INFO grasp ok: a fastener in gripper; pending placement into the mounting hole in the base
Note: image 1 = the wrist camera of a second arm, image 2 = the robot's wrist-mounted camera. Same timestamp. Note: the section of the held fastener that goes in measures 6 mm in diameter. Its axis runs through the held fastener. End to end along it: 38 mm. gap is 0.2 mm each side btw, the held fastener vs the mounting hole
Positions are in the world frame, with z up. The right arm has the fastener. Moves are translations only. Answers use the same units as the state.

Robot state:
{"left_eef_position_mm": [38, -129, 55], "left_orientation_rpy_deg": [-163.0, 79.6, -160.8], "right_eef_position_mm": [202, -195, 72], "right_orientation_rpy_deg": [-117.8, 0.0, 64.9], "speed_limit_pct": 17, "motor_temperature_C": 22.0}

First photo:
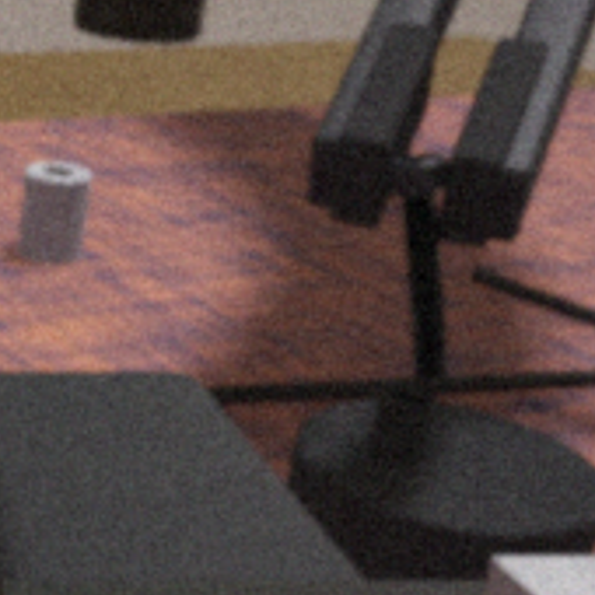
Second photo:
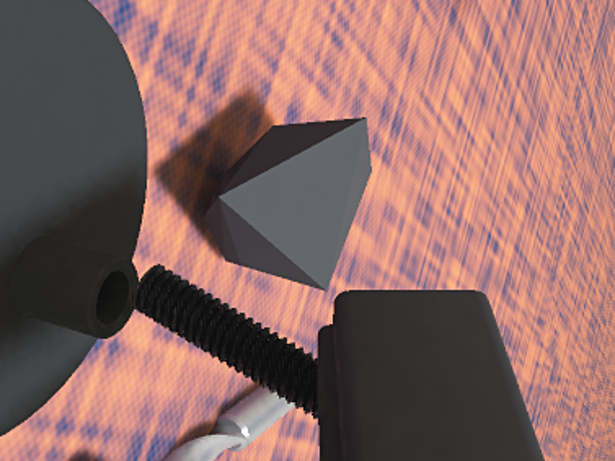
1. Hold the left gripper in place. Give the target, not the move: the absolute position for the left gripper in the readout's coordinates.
[38, -129, 55]
